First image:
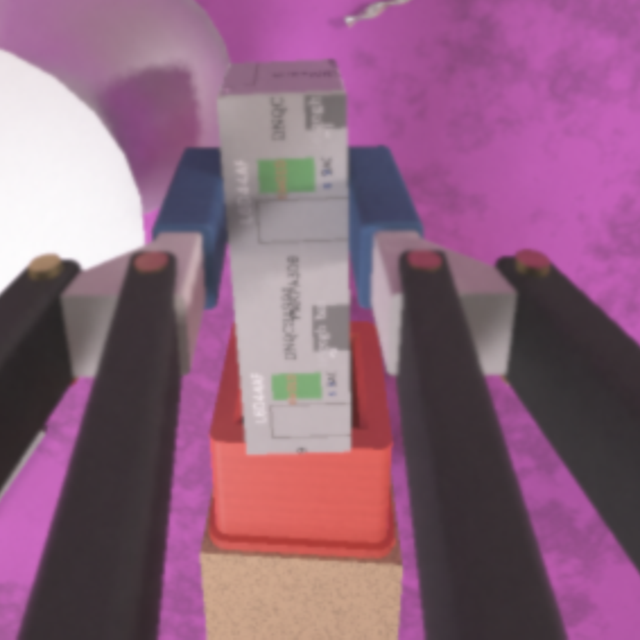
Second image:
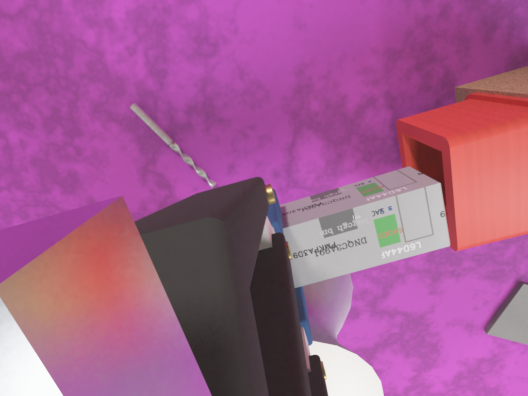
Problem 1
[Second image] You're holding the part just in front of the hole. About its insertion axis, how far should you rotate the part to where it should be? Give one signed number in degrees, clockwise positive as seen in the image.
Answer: +4°
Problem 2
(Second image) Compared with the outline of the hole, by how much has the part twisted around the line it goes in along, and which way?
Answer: Anticlockwise, 4°.
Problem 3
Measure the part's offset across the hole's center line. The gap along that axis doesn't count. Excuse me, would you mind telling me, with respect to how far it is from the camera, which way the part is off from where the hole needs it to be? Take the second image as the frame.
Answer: Too near the camera
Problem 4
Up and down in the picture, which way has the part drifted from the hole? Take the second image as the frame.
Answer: Down
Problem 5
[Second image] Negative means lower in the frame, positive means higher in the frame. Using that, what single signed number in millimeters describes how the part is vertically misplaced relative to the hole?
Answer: -9.2 mm
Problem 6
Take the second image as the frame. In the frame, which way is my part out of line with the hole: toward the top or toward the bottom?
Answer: bottom
